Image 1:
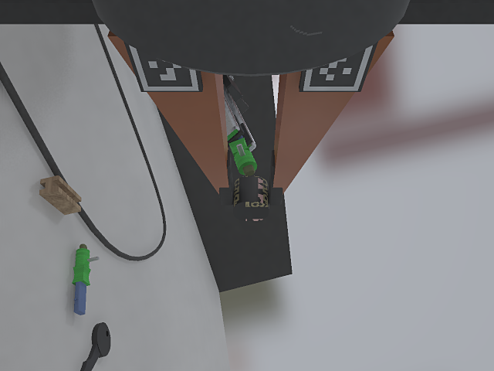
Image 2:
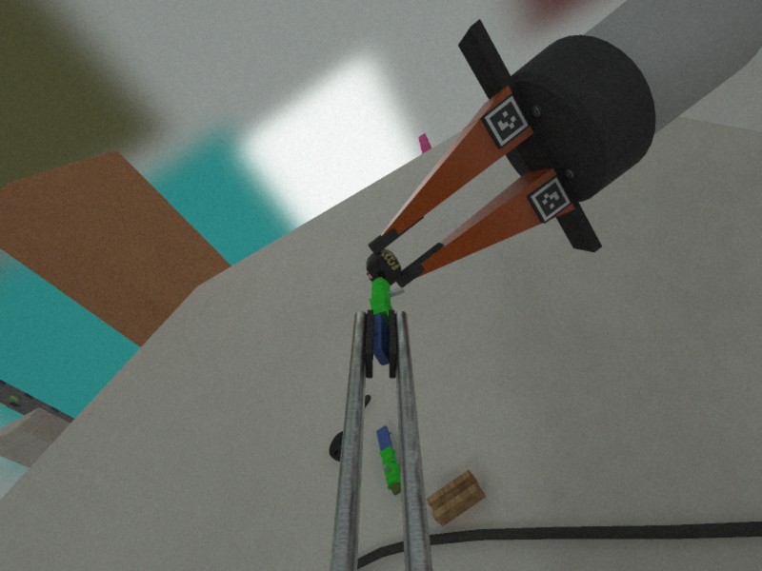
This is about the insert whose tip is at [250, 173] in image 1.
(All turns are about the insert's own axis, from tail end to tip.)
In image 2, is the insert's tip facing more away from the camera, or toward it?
away
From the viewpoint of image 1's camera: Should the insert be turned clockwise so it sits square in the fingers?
no
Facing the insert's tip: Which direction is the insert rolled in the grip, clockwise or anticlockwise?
clockwise
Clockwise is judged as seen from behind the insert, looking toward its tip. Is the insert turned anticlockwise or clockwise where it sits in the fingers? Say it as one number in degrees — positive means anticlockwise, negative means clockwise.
23
